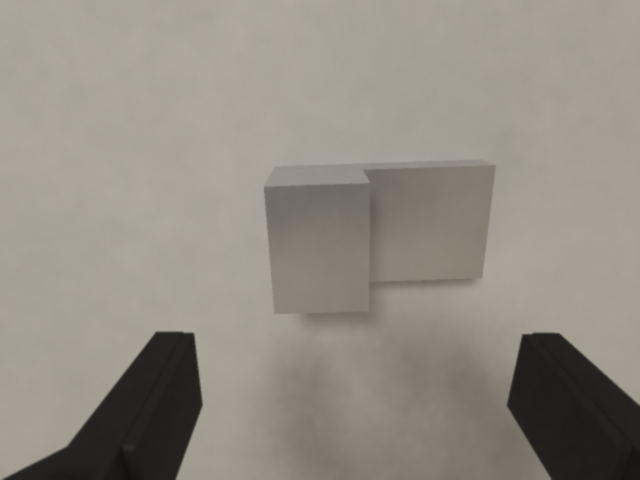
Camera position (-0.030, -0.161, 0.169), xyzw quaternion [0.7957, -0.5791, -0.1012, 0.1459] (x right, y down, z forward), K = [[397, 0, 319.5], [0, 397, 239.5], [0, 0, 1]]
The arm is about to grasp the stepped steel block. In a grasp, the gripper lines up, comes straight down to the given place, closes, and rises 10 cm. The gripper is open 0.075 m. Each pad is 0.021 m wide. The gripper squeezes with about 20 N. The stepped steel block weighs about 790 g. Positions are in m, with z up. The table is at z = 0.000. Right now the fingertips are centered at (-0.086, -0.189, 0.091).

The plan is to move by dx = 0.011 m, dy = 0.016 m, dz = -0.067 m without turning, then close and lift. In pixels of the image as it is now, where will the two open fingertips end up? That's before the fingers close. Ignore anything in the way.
(212, 220) and (408, 221)

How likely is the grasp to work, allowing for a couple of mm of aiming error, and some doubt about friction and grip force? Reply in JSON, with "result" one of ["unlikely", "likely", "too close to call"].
{"result": "likely"}

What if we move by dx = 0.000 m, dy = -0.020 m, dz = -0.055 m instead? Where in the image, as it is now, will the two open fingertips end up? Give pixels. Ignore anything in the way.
(292, 285) and (491, 286)

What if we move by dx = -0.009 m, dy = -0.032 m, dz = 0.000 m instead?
(315, 431) and (608, 431)

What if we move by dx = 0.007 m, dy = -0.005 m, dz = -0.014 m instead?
(235, 319) and (515, 320)

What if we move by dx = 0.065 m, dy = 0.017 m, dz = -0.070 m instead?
(245, 75) and (463, 77)

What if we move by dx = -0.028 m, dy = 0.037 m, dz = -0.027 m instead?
(87, 352) and (326, 353)

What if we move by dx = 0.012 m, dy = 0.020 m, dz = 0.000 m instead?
(123, 304) and (460, 306)

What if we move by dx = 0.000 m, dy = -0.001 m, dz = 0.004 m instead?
(196, 381) and (523, 382)
